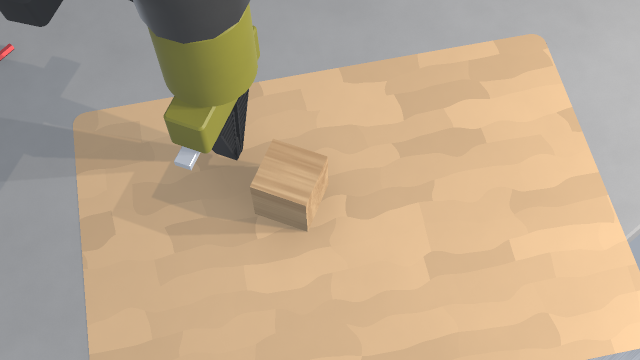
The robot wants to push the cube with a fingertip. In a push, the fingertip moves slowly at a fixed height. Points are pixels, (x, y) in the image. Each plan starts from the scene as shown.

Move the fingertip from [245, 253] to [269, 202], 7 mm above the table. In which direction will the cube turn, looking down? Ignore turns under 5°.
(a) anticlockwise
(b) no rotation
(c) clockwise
c

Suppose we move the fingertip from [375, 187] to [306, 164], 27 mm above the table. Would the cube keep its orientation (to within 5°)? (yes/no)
no

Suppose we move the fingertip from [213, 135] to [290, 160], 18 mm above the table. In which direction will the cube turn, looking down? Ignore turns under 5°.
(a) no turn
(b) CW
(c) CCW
b
